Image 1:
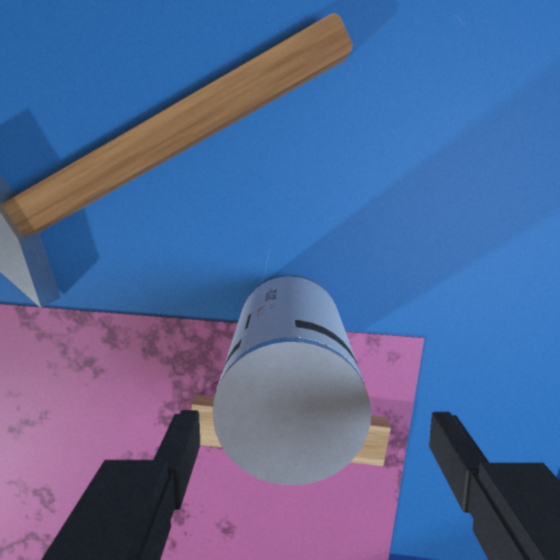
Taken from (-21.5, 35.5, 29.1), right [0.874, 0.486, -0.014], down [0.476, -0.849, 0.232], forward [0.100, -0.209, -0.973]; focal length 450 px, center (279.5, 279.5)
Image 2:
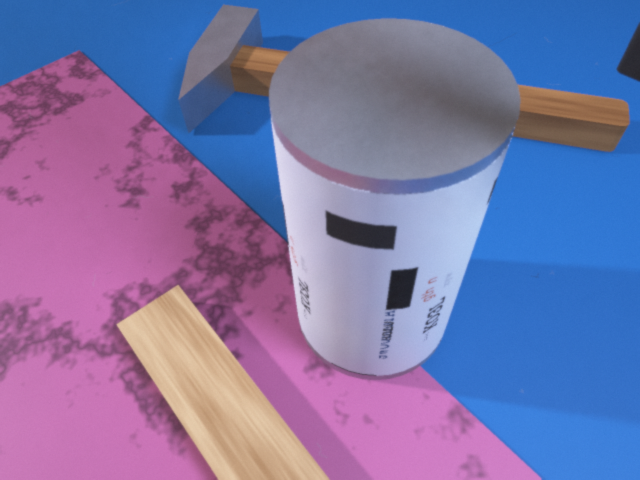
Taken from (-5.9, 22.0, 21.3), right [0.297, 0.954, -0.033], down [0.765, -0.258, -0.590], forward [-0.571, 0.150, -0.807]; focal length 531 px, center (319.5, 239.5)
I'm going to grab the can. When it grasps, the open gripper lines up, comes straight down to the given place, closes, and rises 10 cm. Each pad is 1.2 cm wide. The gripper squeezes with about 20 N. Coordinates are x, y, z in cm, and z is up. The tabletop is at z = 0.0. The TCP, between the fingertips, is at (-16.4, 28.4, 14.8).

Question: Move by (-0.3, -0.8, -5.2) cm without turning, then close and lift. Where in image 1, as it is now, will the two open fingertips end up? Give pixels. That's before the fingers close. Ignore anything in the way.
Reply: (206, 377) and (379, 378)

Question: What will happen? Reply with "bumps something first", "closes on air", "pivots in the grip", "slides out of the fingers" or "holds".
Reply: holds
